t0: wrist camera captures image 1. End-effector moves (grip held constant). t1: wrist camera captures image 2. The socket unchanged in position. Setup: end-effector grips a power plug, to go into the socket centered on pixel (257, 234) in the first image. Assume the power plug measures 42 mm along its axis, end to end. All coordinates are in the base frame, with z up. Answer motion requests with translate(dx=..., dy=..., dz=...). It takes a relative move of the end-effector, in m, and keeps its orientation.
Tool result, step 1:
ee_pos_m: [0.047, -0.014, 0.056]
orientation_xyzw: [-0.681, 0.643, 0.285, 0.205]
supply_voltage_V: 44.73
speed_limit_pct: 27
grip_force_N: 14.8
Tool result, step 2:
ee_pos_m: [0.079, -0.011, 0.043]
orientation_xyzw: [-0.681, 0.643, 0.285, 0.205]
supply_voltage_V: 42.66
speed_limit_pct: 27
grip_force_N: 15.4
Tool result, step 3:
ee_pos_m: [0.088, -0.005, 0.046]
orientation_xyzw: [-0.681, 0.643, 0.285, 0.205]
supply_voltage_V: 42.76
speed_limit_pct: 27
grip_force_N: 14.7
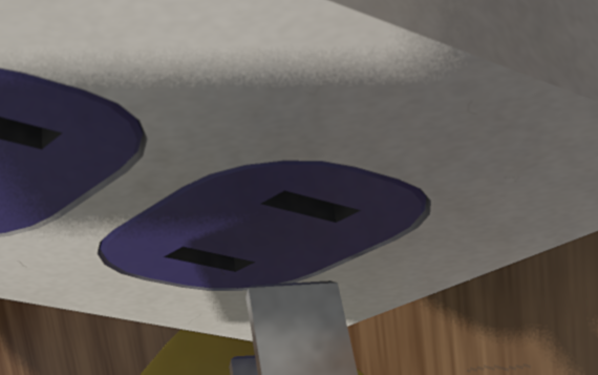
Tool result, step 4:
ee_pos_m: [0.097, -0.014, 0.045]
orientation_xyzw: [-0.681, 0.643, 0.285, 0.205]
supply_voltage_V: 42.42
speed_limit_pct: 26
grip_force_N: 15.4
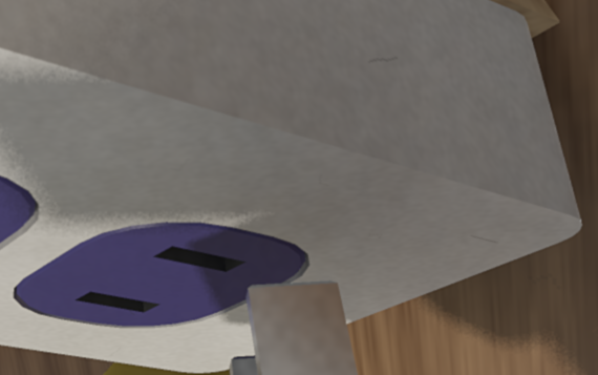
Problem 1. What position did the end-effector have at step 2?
[0.079, -0.011, 0.043]
